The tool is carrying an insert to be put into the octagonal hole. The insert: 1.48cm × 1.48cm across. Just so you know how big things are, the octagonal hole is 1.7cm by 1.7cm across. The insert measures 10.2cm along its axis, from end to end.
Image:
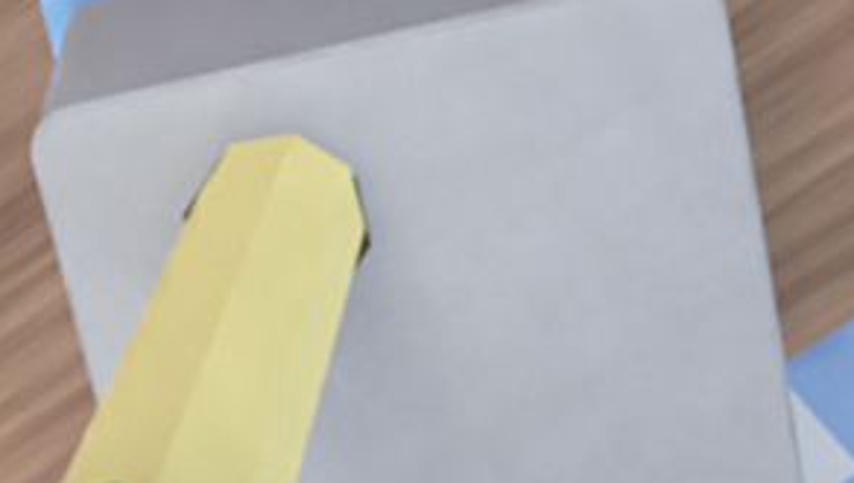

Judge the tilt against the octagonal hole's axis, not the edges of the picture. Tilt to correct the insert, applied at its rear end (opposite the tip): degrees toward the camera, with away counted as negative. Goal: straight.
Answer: 5°

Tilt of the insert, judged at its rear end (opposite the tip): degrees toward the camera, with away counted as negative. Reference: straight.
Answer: -5°

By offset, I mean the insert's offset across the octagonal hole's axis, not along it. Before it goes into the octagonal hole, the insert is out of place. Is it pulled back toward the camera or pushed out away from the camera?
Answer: Pulled back

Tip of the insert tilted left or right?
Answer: Right

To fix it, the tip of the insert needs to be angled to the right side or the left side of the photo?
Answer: It needs to be angled to the left side.

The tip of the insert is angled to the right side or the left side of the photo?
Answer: It is angled to the right side.

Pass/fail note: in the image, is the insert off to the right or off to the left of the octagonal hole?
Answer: Off to the right
